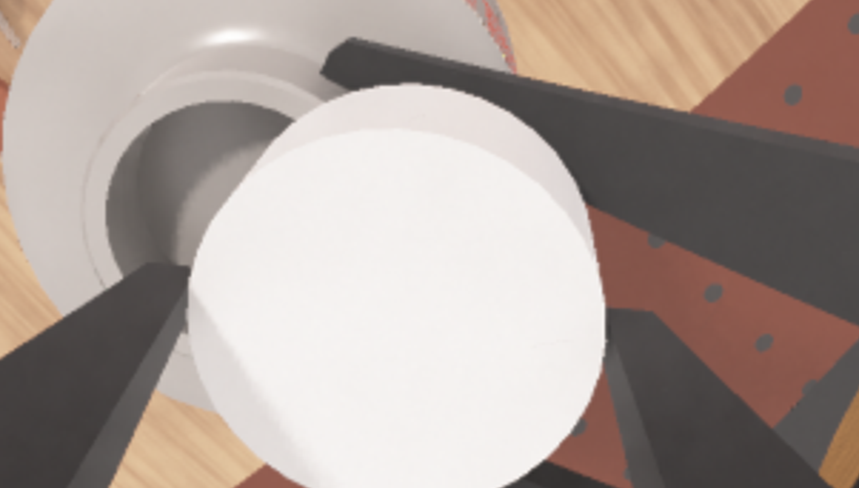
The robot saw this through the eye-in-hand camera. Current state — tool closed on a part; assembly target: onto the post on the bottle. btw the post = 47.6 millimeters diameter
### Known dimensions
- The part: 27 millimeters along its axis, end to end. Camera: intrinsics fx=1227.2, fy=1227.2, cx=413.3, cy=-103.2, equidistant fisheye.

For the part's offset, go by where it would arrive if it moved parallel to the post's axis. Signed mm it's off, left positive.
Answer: -26 mm
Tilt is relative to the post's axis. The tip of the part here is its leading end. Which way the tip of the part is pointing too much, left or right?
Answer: It points too much to the right.
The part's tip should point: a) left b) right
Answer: a
